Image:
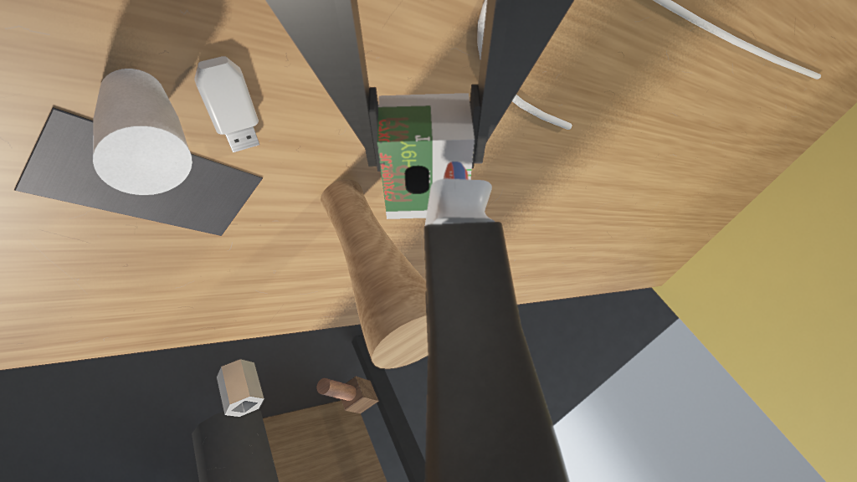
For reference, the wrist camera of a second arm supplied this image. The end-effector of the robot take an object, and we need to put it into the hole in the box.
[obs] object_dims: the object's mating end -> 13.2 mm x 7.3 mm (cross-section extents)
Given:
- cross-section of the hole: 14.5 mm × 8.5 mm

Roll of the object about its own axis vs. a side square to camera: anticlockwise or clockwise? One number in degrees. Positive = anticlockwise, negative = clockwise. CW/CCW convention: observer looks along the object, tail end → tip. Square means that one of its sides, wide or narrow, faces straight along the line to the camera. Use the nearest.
-10.6

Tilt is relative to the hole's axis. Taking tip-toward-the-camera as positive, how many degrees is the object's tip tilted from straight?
2.6 degrees

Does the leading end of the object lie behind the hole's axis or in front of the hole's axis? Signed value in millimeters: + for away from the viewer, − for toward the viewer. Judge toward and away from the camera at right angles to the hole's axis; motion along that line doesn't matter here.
-10.4

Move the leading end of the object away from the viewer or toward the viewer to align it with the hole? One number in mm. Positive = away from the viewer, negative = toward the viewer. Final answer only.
10.4

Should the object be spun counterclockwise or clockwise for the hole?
Counterclockwise

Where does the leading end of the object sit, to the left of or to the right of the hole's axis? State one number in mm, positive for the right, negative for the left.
12.1

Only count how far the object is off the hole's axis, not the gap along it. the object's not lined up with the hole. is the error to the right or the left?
to the right

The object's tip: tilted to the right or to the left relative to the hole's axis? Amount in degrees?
Right, 0.5°

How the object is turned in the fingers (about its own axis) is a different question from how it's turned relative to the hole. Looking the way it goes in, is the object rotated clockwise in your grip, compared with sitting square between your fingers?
Yes

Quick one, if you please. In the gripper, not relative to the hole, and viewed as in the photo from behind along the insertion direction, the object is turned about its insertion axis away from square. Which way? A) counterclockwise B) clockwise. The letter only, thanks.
B
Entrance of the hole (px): [417, 180]
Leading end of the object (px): [453, 171]
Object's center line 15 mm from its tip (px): [456, 209]
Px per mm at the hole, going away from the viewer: 2.0
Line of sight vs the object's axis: 49.5°
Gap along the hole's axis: 6.6 mm
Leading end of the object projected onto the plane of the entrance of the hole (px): [452, 156]
